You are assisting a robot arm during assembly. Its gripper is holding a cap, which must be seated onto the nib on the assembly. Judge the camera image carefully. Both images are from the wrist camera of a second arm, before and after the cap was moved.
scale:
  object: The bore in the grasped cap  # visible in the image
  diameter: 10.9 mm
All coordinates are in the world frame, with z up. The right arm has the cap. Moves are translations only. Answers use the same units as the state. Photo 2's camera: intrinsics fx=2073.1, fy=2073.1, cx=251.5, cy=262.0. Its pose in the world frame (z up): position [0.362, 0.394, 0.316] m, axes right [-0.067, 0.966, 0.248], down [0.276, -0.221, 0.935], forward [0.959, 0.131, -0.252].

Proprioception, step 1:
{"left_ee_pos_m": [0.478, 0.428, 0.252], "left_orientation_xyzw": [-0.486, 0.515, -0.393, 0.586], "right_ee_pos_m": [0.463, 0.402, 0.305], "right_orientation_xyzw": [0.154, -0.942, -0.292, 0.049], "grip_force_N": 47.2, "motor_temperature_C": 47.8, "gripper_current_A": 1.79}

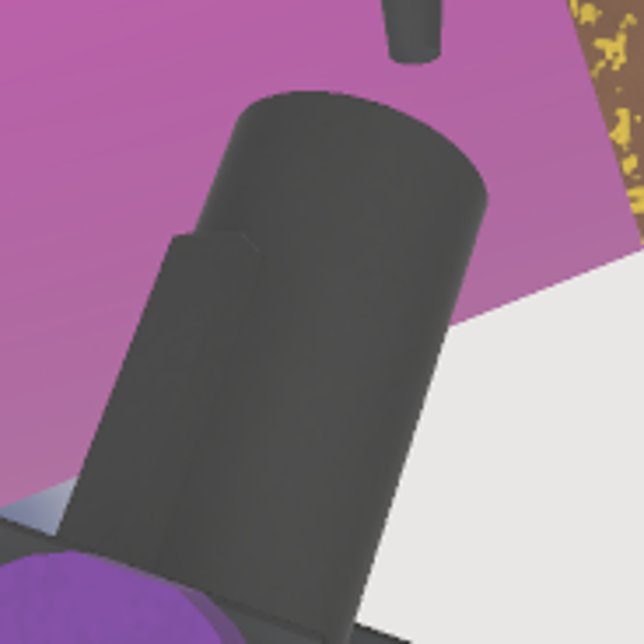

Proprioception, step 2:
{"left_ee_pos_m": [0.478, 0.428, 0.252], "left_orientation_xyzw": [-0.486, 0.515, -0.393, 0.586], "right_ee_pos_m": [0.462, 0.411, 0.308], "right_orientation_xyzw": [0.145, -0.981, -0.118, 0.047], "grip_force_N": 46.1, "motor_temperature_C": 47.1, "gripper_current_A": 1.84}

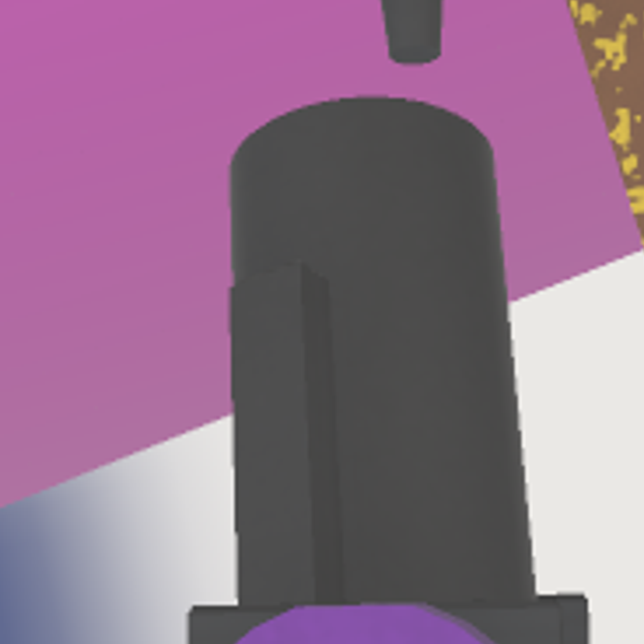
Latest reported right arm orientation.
[0.145, -0.981, -0.118, 0.047]

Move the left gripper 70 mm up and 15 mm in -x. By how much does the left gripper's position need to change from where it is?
[-0.015, 0.000, 0.070]
